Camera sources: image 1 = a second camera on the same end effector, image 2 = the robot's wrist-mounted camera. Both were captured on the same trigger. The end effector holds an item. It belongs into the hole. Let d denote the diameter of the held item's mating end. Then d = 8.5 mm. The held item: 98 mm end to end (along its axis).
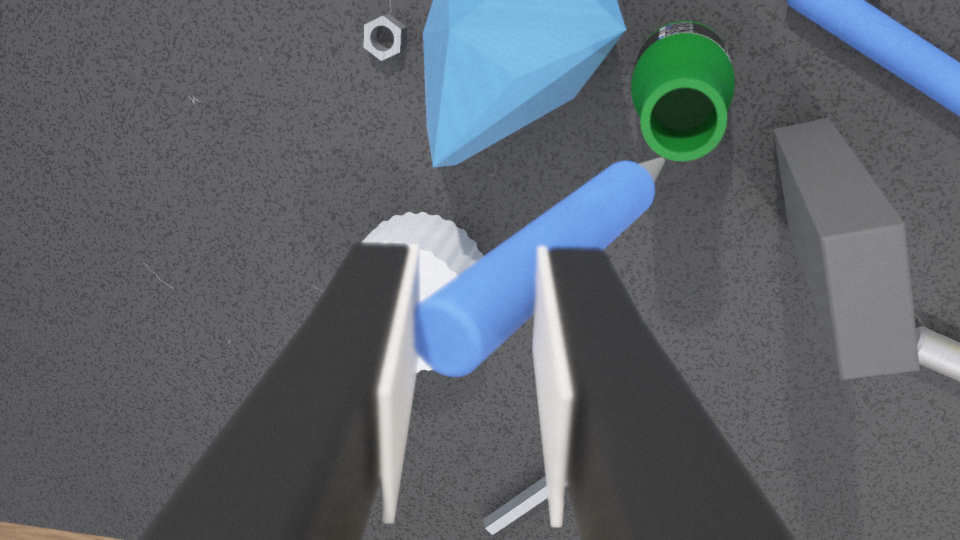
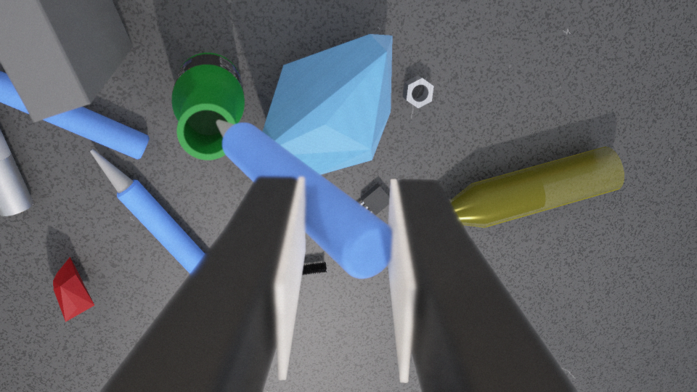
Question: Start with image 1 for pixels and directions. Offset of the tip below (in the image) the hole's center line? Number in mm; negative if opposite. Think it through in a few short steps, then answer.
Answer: Tip at (661, 160), hole at (683, 120)
Gap along the axis ≈ 12.2 mm
Pushed straight in, it lands at (662, 147)
Its miss has a component of 27.8 px toward the bottom of the picture
Scale that way ≈ 4.04 px/mm
Offset = 27.8 / 4.04 = 6.9 mm
=> 6.9

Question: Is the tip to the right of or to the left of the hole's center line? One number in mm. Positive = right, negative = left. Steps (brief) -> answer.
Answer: Tip at (661, 160), hole at (683, 120)
Gap along the axis ≈ 12.2 mm
Pushed straight in, it lands at (662, 147)
Its miss has a component of 18.4 px left
Scale that way ≈ 4.19 px/mm
Offset = 18.4 / 4.19 = 4.4 mm
=> -4.4

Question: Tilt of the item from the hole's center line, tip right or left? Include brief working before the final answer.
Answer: Tip at (661, 160)
50 mm back along its center line: (577, 229)
If it were straight, that would be at (656, 238)
The difference has a component of 79.8 px left
At about 5.58 px/mm, that's 79.8 / 5.58 = 14.3 mm
Its rear end leans asin(14.3 / 50) = 17° that way, so its tip points right
=> Right
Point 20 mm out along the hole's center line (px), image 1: (683, 141)
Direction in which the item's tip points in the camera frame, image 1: [0.49, -0.36, 0.80]
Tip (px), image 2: (218, 122)
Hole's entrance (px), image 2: (207, 132)
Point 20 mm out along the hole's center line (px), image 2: (206, 151)
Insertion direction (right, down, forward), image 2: [-0.20, -0.39, 0.90]
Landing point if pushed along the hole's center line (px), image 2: (218, 112)

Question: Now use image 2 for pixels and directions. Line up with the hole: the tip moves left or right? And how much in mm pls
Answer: Left, 3.7 mm

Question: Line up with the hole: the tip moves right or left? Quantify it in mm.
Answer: Left, 3.7 mm
